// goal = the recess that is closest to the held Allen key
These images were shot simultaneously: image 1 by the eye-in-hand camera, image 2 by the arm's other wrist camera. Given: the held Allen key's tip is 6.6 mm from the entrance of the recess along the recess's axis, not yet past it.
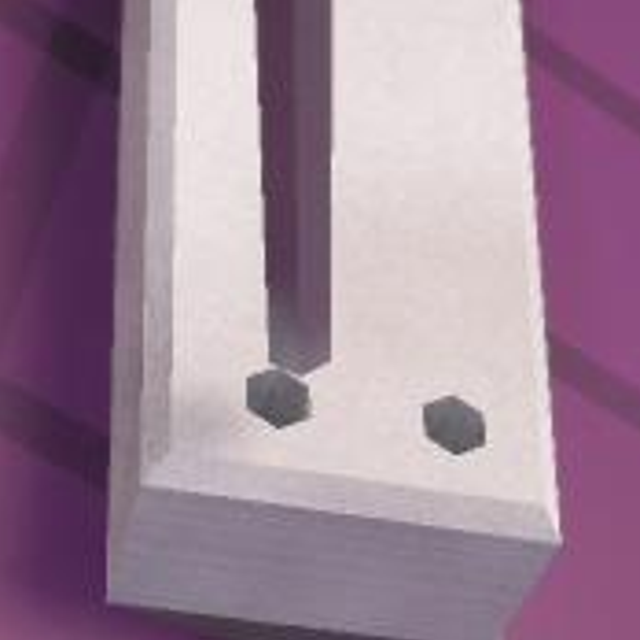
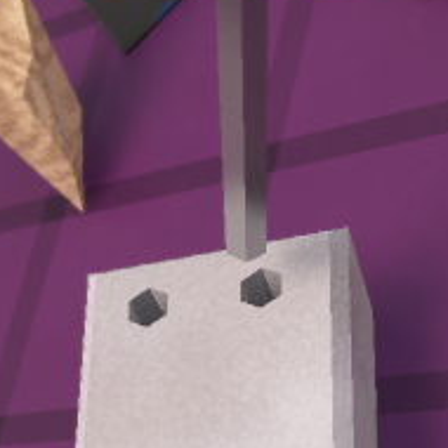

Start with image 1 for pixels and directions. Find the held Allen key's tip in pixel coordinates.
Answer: (299, 350)

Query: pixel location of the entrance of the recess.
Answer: (278, 397)

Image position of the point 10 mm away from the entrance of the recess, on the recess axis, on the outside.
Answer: (311, 309)

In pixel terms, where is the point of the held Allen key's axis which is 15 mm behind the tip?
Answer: (296, 195)

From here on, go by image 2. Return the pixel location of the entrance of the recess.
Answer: (261, 287)

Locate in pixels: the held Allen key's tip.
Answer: (246, 245)

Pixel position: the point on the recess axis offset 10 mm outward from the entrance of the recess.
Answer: (238, 231)

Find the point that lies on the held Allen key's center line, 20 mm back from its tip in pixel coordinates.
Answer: (243, 109)

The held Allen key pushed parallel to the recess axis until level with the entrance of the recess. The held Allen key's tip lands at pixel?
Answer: (261, 281)

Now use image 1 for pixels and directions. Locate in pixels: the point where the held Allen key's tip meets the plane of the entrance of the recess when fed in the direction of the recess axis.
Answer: (278, 407)

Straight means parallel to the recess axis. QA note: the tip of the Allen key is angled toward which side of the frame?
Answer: Right

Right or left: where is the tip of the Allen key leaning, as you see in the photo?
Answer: right
